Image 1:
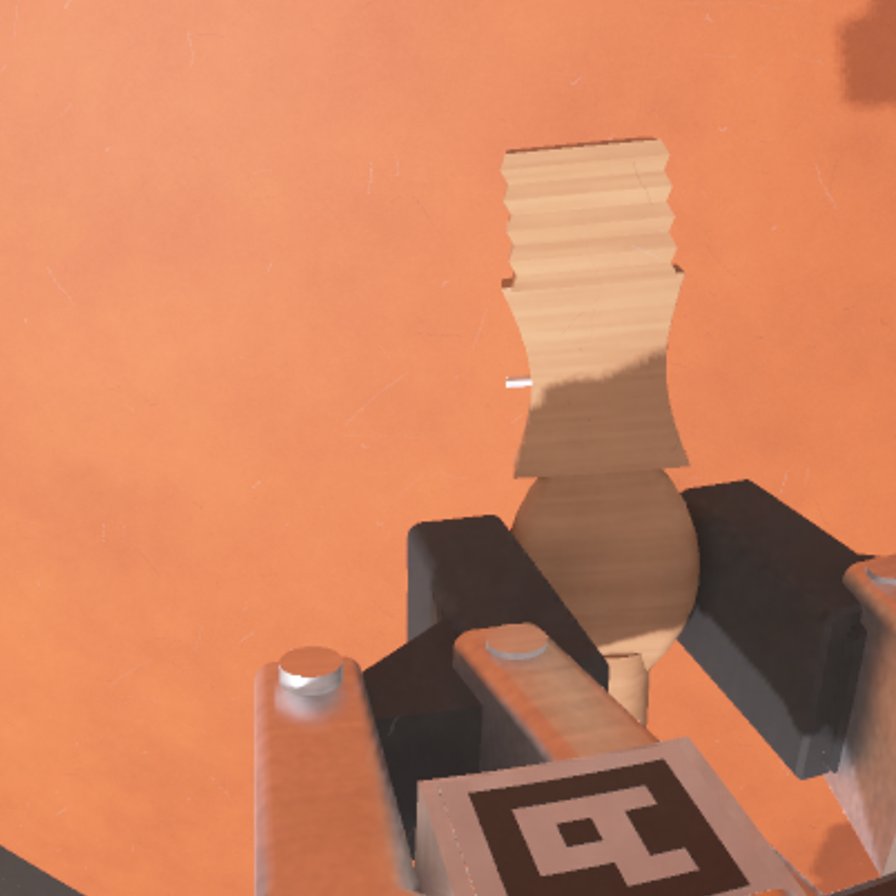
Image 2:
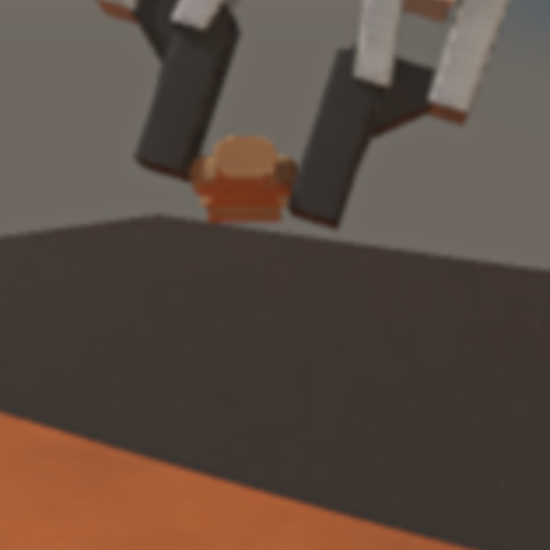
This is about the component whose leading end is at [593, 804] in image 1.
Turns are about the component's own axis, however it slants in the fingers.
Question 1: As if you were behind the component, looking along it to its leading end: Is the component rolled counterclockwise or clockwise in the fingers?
clockwise
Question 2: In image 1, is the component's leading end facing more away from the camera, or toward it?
away
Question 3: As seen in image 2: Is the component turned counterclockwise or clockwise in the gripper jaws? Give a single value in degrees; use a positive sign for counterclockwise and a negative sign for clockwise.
17.9
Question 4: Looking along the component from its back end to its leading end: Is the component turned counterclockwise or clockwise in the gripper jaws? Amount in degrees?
17.9° clockwise
